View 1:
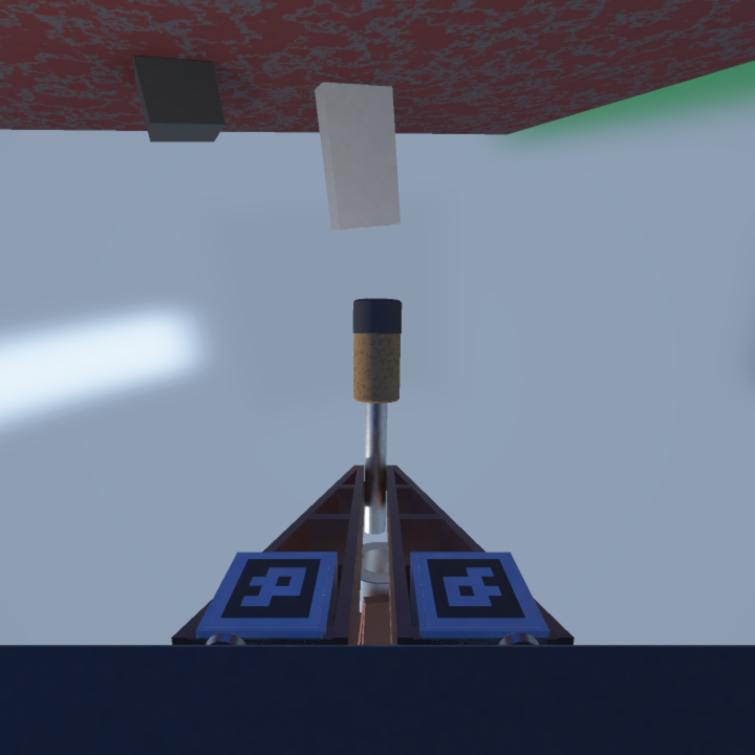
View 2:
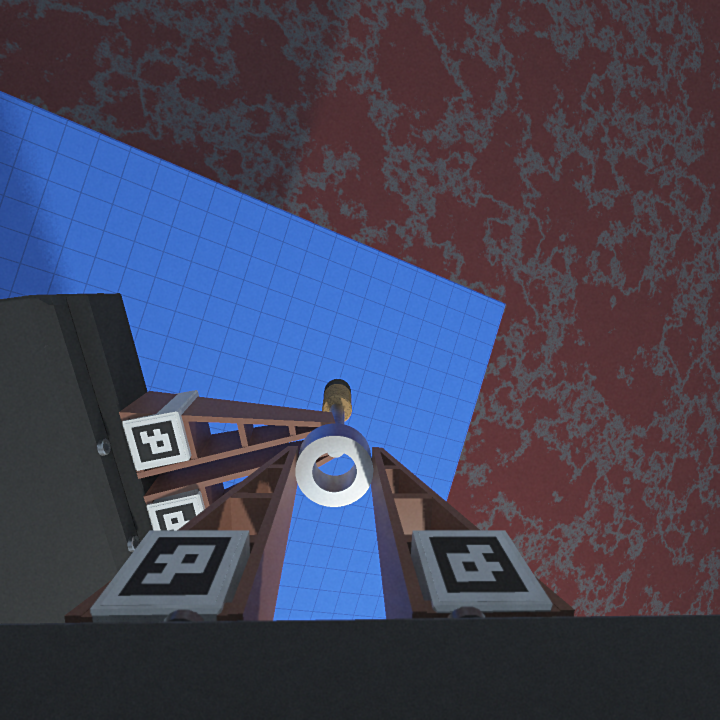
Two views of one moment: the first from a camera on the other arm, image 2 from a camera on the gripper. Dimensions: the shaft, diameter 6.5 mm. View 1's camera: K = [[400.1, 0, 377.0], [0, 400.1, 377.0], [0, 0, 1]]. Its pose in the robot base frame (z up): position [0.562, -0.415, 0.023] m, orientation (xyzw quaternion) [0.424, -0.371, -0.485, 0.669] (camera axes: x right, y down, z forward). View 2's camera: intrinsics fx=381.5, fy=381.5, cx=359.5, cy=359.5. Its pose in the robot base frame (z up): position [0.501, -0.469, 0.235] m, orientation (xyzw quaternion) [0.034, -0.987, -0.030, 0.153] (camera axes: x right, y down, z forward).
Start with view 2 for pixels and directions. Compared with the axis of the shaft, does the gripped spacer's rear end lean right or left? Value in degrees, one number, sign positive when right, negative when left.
0

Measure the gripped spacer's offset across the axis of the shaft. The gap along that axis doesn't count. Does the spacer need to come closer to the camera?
No.

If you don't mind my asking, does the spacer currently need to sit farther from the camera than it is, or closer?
farther
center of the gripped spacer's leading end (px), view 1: (381, 560)
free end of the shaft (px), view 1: (374, 529)
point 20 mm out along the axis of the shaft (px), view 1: (374, 591)
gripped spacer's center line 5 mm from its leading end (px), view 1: (381, 575)
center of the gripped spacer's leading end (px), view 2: (335, 456)
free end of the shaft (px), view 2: (335, 449)
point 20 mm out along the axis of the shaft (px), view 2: (334, 478)
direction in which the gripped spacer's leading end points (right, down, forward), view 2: [-0.05, -0.21, 0.98]
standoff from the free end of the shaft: 10.0 mm
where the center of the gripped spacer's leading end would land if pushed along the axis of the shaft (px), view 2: (335, 443)
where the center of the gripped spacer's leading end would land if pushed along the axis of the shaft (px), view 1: (381, 528)

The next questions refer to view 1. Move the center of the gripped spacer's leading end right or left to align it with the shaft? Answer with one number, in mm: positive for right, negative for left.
-2.1
